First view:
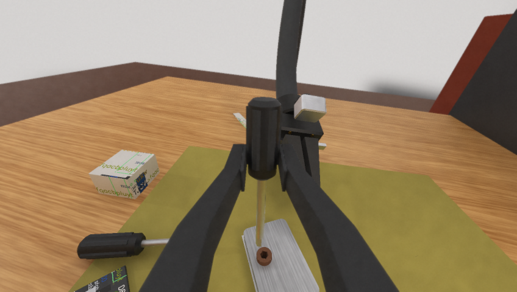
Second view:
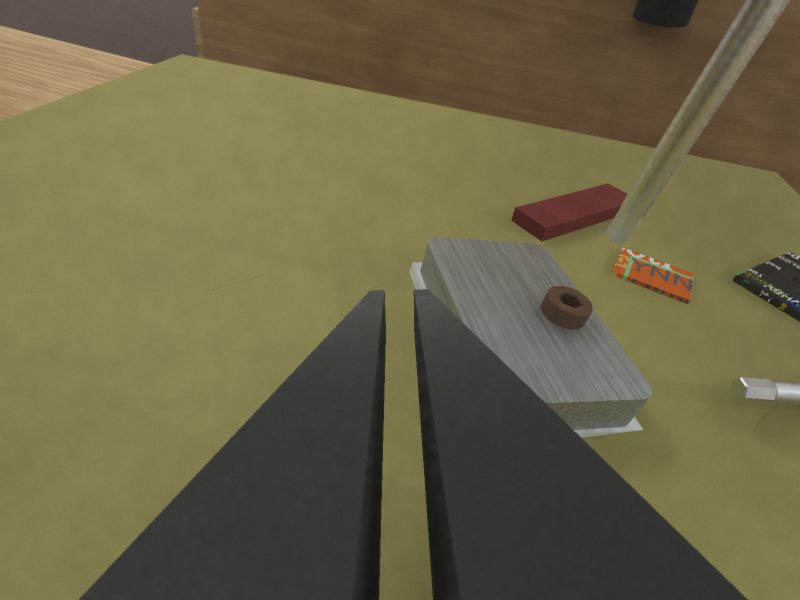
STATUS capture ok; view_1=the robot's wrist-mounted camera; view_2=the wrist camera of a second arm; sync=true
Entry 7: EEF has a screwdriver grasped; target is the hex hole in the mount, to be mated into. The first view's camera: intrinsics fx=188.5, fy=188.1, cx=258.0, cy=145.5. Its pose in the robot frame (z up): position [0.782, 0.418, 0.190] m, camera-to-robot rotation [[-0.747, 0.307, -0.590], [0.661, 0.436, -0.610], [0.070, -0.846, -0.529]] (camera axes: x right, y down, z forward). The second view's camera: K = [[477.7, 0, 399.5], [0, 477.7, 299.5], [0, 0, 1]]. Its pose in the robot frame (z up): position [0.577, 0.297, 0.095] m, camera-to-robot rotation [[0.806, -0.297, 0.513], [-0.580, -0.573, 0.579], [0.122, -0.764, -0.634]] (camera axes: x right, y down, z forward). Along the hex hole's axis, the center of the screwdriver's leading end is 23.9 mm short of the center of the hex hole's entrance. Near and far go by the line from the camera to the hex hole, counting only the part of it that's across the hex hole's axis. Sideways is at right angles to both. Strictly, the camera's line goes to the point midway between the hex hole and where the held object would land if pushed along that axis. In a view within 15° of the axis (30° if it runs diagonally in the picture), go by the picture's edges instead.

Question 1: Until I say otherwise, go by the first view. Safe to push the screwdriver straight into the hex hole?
Not yet. Tilt the screwdriver's rear end 9 degrees toward the viewer, pivoting on its leading end. Twist it 6 degrees clockwise, as seen from its rear end. Shift the screwdriver 4.3 mm to the right and 2.7 mm away from the viewer. Then guide it straight in.
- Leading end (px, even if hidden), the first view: (259, 243)
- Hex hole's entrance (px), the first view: (264, 254)
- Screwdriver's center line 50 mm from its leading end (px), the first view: (261, 199)
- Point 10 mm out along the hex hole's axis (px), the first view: (264, 249)
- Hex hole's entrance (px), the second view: (570, 299)
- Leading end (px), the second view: (616, 236)
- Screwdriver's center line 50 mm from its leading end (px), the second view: (724, 67)
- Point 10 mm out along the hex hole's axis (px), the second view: (584, 275)
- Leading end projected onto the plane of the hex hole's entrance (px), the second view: (581, 297)
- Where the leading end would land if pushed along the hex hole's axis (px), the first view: (259, 257)
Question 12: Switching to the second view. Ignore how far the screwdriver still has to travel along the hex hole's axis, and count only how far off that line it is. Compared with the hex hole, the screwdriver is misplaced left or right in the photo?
Right
